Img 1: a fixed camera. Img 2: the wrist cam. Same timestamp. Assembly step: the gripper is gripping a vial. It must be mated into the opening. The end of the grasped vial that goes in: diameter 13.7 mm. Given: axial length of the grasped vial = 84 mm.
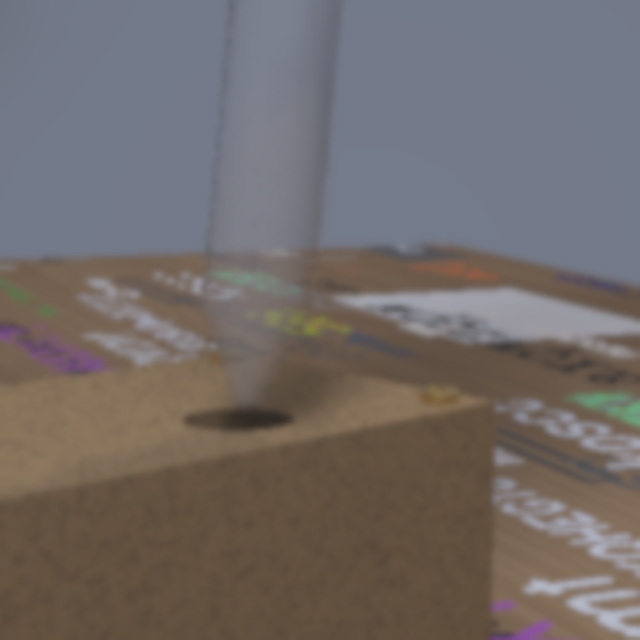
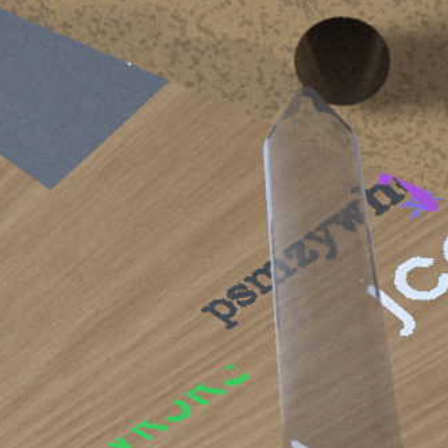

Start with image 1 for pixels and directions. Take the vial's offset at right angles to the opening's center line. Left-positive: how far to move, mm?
1 mm
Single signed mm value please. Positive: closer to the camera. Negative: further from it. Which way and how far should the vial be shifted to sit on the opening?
-6
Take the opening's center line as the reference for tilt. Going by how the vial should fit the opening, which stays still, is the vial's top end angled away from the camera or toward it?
The top end is angled 2 degrees away from the camera.
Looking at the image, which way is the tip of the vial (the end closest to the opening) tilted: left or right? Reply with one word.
left
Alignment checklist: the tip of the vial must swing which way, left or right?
right
